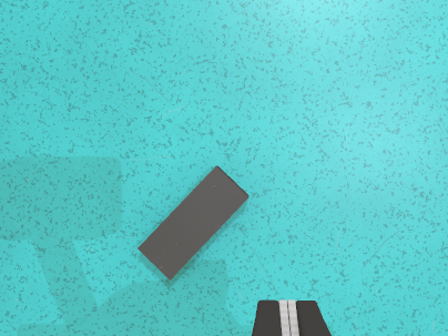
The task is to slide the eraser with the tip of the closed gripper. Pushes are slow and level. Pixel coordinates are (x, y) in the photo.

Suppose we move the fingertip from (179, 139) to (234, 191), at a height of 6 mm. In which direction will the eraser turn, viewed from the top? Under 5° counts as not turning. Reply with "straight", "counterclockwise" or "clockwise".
clockwise
